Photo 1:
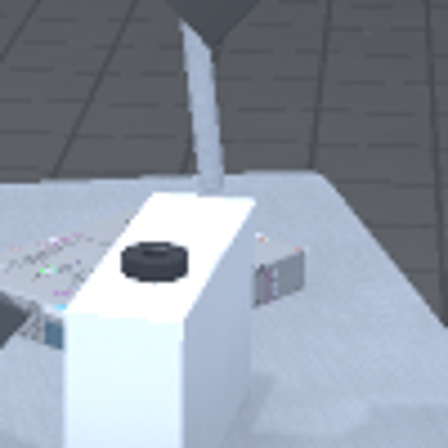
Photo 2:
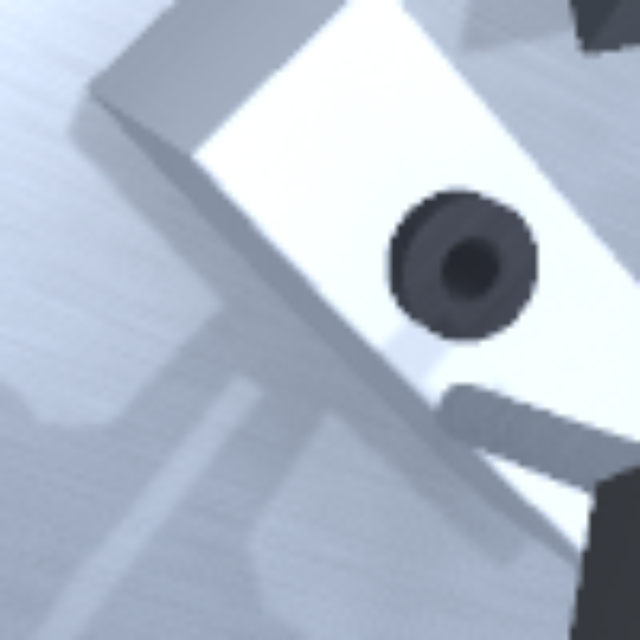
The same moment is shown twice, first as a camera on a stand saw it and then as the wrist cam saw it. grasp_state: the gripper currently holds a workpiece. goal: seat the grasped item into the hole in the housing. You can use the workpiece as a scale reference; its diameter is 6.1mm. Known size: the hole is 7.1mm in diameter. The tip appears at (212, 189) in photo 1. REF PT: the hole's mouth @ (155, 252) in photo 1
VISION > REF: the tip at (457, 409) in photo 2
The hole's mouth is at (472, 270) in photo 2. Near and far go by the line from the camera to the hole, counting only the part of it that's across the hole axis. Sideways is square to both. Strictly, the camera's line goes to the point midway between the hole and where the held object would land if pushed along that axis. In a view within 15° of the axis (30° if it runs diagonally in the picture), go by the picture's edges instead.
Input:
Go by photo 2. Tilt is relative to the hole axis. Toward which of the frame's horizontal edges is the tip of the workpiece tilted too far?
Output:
Toward the bottom edge
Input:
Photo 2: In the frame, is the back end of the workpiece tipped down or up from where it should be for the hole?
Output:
up
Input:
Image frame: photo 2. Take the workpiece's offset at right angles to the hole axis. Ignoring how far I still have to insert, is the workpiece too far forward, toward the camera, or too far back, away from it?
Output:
It's too far forward.
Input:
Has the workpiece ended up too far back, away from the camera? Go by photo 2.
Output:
No
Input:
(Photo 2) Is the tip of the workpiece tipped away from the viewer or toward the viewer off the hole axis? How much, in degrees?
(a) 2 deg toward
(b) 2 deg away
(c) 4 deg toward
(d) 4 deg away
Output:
c
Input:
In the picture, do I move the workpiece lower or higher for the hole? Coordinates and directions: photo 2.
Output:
Move it higher in the picture.
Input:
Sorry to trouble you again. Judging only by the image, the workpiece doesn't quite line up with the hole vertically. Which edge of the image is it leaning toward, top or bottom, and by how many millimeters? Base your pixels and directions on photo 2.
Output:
Bottom, 14 mm
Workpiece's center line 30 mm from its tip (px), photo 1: (199, 65)
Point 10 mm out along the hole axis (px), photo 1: (155, 213)
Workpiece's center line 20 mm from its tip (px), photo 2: (573, 453)
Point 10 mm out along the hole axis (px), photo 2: (512, 291)
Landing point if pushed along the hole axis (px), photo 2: (393, 364)
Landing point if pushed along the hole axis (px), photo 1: (211, 256)
